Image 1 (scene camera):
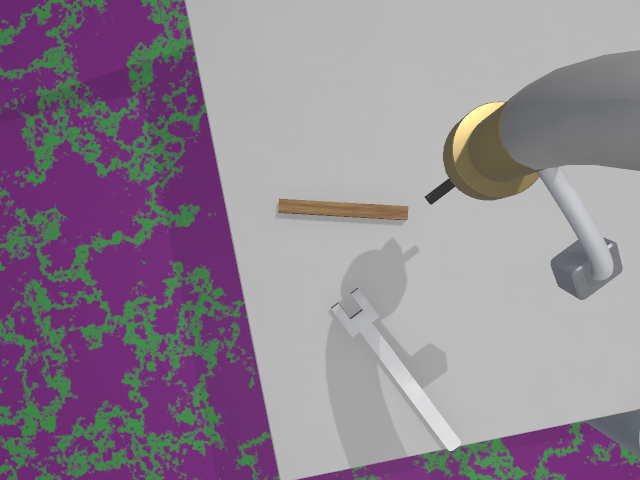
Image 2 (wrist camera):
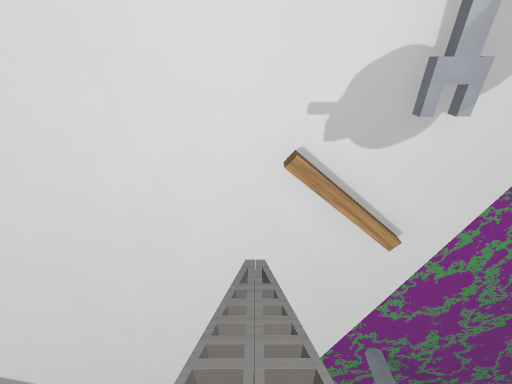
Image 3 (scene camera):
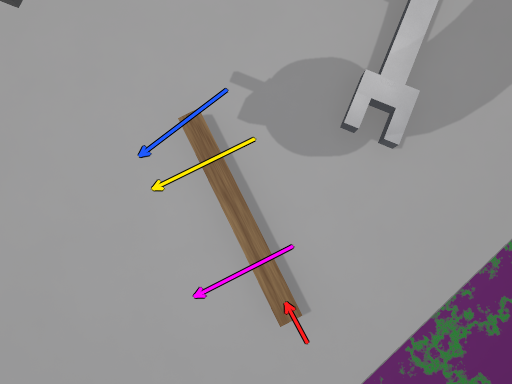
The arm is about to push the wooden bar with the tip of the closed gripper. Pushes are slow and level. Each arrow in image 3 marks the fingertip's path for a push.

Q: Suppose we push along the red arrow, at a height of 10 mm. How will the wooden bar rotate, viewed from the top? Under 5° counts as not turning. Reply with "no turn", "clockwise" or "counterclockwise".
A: no turn
